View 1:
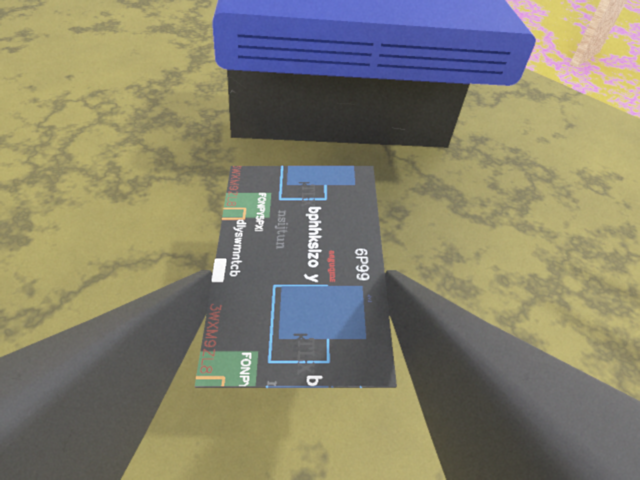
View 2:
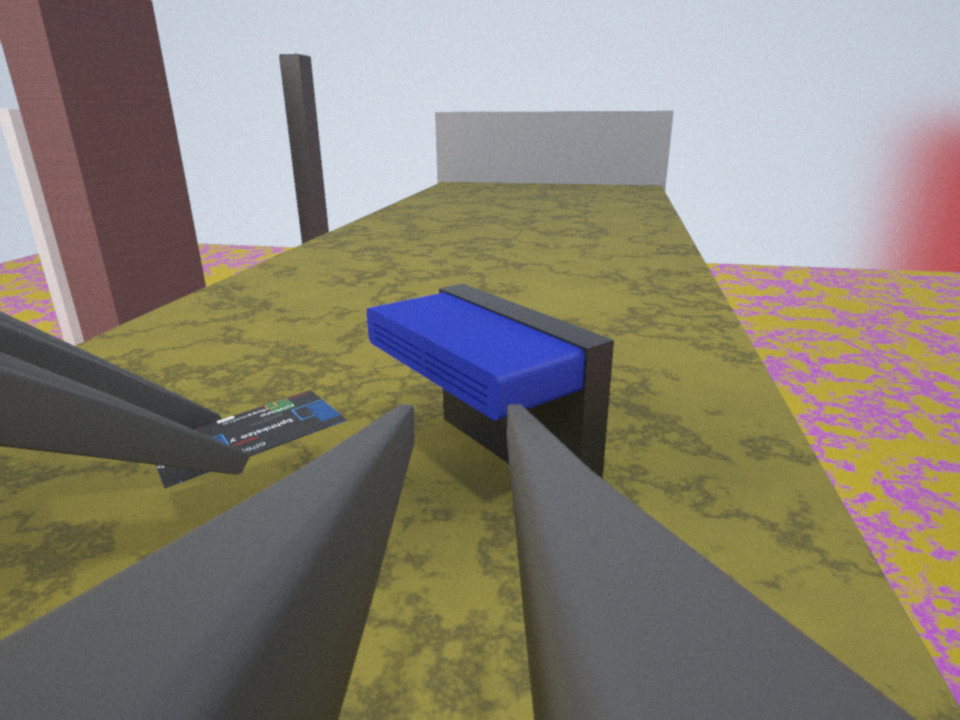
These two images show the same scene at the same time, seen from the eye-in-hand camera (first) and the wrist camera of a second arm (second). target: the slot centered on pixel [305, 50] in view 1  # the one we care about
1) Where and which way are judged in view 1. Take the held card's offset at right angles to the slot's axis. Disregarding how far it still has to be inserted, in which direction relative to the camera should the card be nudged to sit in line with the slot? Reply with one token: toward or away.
toward
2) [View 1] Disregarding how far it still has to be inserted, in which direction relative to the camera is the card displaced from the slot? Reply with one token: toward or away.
away
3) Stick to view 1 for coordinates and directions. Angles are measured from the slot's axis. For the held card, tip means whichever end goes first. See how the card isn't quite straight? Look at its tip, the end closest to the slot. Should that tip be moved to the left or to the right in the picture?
Left
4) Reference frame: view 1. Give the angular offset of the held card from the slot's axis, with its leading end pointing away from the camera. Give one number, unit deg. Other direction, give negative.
-5
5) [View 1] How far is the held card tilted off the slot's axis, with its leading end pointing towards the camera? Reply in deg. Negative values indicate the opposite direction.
5
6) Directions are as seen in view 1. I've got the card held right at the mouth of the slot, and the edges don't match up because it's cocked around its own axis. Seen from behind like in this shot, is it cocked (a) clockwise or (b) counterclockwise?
b
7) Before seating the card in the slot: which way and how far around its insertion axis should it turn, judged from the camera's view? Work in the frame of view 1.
clockwise 5°
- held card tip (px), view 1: (302, 166)
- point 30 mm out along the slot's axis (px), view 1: (307, 88)
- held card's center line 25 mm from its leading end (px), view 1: (300, 216)
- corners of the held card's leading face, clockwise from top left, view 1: (234, 165), (369, 165), (369, 167), (234, 167)
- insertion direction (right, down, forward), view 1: [-0.04, -0.73, 0.69]
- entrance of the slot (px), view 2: (397, 343)
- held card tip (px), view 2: (327, 404)
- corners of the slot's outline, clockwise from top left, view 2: (375, 330), (420, 356), (421, 359), (375, 332)
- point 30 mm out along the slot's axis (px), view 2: (347, 356)
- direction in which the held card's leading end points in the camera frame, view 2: [0.82, -0.30, 0.49]
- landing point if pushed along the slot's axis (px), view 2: (399, 383)
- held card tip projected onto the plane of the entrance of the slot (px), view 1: (300, 104)
